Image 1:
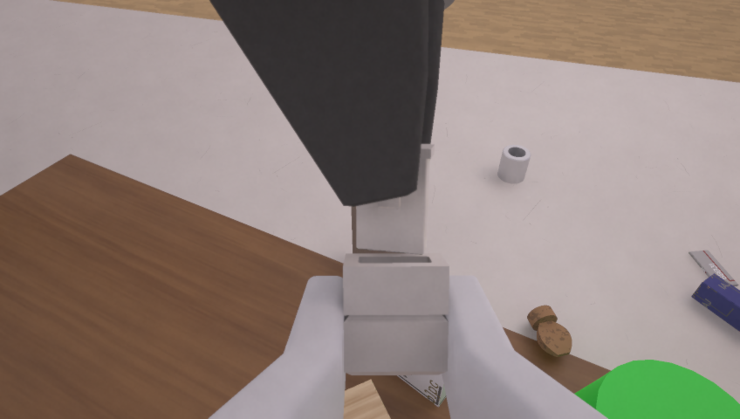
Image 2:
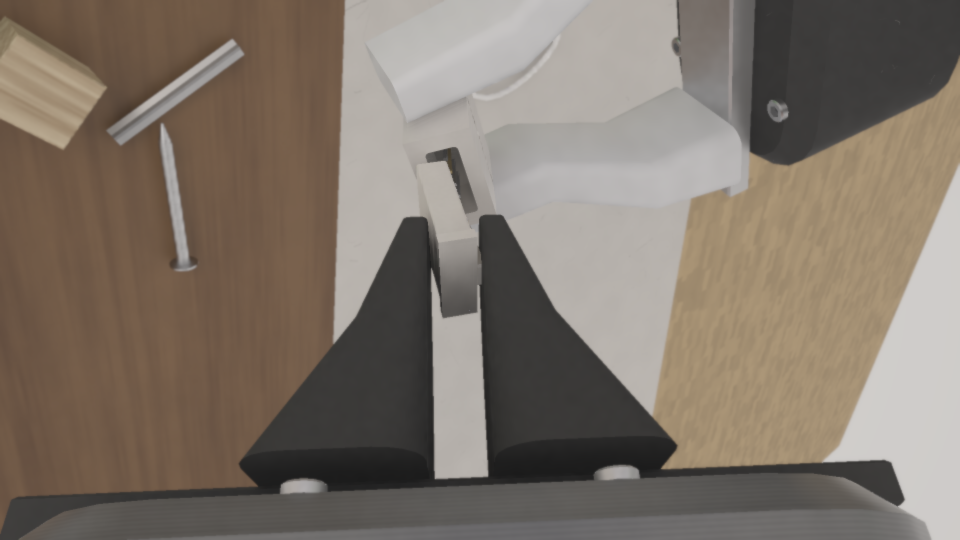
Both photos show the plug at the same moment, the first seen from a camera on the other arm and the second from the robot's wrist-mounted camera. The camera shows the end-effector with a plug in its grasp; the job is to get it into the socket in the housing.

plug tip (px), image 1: (391,247)
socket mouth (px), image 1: (394,259)
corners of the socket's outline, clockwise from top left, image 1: (358,256), (428,256), (432,262), (358,263)
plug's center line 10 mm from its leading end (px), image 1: (392,204)
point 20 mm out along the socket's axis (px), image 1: (394,166)
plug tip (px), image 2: (433,196)
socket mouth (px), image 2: (452,183)
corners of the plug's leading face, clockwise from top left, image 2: (415,163), (446,159), (449,226), (420,230)
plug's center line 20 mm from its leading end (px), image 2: (455,267)
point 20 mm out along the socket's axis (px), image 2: (457,258)
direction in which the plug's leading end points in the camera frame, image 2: [-0.23, -0.66, 0.72]
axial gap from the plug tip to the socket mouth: 1.8 mm
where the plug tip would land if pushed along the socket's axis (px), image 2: (432,190)
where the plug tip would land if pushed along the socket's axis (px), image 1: (391,255)

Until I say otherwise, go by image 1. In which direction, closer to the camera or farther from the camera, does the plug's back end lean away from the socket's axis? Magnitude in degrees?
closer, 10°

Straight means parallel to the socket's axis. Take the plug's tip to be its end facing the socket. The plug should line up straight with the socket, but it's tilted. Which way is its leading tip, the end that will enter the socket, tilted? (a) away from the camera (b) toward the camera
a

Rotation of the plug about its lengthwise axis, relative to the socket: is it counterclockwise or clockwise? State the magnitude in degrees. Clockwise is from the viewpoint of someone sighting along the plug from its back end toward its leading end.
clockwise, 14°

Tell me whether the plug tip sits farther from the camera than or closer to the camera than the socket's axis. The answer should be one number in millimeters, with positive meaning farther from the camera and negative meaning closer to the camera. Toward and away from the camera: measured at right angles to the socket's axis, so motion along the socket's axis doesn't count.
3.9

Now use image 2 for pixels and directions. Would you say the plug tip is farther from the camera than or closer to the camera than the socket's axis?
farther

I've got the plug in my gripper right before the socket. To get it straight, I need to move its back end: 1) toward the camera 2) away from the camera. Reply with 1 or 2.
2

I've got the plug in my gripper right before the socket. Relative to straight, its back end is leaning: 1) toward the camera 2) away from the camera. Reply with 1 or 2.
1
